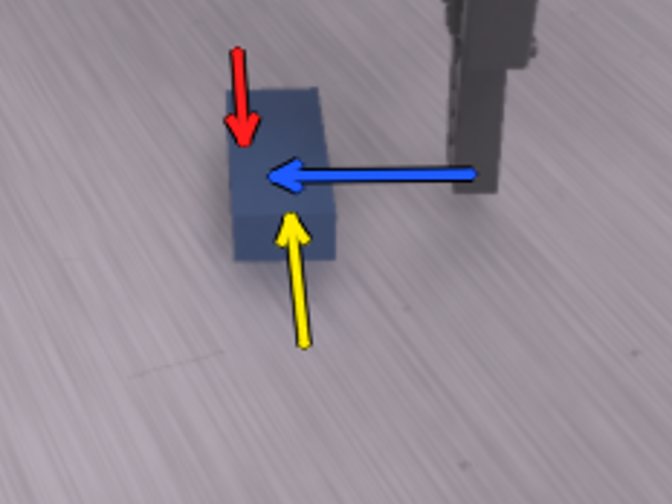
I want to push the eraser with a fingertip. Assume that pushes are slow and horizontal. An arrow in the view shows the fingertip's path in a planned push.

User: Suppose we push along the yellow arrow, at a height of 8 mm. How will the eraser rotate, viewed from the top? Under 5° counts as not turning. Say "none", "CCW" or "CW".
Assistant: none
